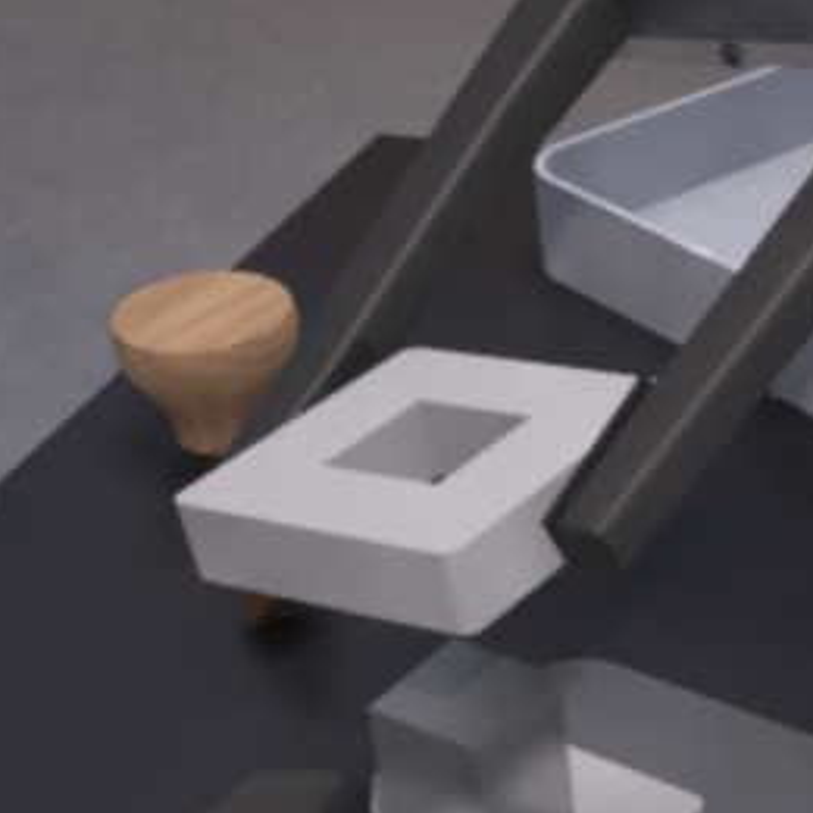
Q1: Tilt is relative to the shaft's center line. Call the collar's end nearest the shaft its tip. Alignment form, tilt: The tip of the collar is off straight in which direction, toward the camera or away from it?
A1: The tip is off straight by 6° toward the camera.

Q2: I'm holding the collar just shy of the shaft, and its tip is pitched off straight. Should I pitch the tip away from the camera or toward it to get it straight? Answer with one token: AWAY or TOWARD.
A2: AWAY

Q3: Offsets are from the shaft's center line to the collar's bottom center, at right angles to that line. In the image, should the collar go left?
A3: Yes

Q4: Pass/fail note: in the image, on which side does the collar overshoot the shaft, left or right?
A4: Right

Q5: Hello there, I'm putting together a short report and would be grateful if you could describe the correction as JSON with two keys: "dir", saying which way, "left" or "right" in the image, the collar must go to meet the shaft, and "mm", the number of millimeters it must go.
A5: {"dir": "left", "mm": 1}

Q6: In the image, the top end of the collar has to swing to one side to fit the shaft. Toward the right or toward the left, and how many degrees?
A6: Toward the right, 6°
